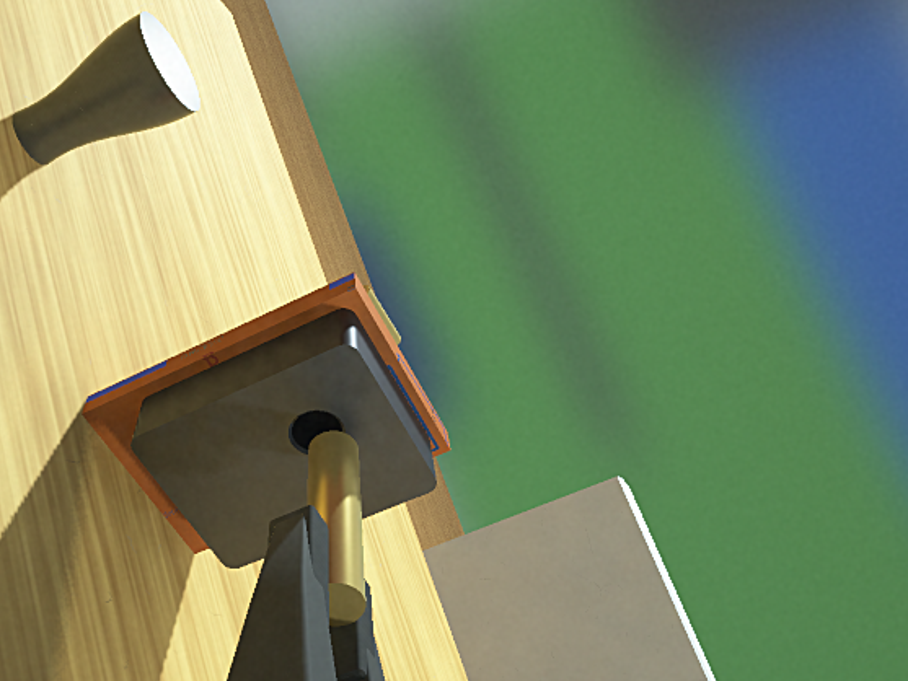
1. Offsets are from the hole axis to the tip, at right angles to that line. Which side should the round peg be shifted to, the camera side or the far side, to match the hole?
The camera side, 1.8 mm.
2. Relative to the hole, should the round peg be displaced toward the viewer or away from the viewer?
Toward the viewer
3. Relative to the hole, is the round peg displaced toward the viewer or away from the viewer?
Away from the viewer
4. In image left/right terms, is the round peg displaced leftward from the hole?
No
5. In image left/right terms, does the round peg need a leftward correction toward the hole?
Yes
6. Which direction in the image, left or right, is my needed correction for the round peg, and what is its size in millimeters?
Left, 3.1 mm
